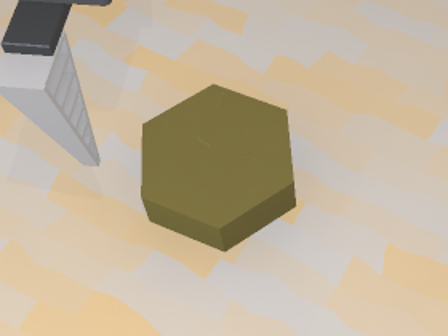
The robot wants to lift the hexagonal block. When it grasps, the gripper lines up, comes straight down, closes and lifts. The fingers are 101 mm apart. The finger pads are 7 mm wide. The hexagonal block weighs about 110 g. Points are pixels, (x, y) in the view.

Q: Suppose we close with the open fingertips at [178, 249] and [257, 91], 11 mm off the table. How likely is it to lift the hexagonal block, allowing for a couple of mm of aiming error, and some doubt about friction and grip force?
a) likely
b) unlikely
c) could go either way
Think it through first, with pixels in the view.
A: Way in: clear.
The fingers overlap it by 13 mm from their tips.
Width at the pads: 75 mm
Once gripped, the pads press on it head-on.
Weight: about 110 g
Center of mass: [218, 165], 1 mm horizontally from the middle of where it's gripped
The pads can hold that.
Answer: a
